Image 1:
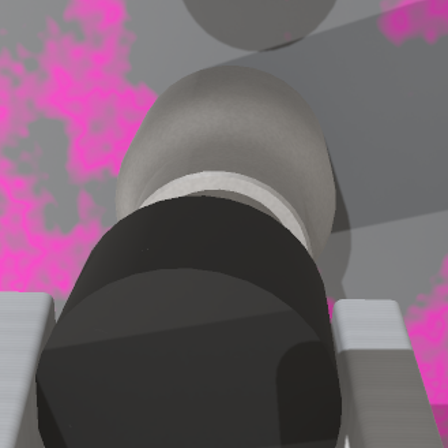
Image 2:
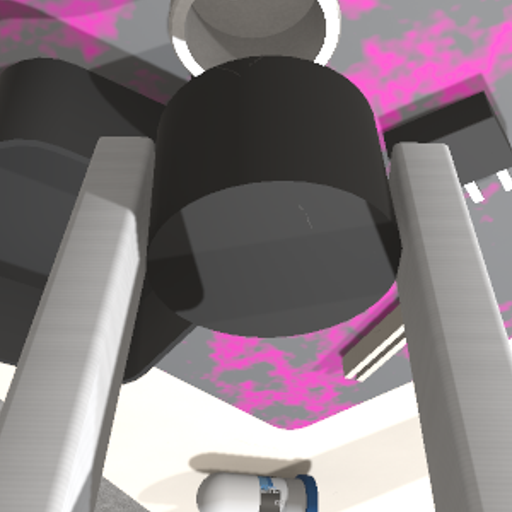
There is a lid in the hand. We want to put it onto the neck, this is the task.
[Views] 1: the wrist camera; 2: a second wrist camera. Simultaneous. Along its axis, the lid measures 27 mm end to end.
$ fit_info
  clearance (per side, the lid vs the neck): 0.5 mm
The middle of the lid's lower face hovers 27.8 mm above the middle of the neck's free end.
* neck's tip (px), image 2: (255, 32)
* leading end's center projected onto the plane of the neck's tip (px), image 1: (210, 248)
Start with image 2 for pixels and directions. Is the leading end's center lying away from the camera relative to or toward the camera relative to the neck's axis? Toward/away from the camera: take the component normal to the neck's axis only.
away
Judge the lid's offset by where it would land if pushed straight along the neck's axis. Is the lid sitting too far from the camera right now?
Yes
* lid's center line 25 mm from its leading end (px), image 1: (187, 401)
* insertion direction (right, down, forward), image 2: [-0.05, -0.68, 0.73]
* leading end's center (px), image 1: (200, 315)
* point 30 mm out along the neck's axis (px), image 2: (261, 137)
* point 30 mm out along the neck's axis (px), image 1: (206, 340)
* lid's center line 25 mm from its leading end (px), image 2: (274, 255)
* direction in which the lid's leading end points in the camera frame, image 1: [0.07, -0.39, 0.92]
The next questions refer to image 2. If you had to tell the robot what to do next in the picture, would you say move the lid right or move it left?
I'd say move it left.
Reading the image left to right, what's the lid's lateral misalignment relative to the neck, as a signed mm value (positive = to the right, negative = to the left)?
+0.9 mm
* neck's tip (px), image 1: (216, 264)
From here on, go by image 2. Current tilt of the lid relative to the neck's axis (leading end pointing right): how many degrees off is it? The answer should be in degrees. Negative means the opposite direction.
0.0
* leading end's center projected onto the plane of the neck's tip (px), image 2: (261, 44)
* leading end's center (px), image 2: (267, 140)
